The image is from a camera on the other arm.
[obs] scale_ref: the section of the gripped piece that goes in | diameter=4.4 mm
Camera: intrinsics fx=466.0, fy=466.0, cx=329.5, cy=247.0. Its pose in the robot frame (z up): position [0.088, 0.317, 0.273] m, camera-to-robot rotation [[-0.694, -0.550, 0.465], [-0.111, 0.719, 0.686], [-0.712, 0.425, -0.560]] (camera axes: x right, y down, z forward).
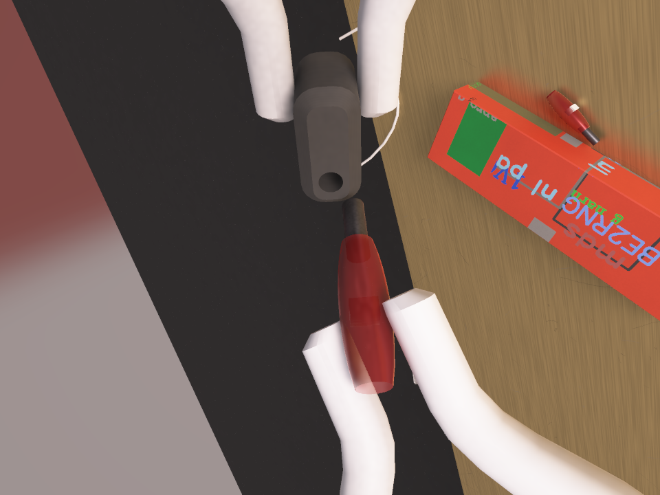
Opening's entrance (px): [330, 182]
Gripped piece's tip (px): [352, 204]
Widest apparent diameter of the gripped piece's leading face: 22 px
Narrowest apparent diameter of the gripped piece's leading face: 14 px
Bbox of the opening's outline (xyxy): [318, 172, 343, 192]
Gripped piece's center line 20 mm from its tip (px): [363, 293]
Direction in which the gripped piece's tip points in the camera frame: [-0.06, -0.82, 0.56]
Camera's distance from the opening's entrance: 9.1 cm
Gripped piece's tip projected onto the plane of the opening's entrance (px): [352, 200]
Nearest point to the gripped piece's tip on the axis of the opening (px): [331, 186]

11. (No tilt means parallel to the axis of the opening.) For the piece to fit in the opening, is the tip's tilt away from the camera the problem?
No

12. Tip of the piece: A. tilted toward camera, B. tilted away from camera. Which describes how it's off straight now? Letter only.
A

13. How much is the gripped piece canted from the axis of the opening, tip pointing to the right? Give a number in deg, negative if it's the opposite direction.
-1.2

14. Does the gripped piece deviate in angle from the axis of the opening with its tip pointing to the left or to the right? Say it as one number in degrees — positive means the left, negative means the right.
1.2

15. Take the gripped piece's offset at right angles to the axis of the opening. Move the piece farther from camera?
No

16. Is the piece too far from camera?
Yes

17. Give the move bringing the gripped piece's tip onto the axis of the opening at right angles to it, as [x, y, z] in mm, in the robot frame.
[3.2, -4.0, 3.5]

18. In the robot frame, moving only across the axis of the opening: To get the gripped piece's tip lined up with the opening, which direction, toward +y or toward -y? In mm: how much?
4 mm -y
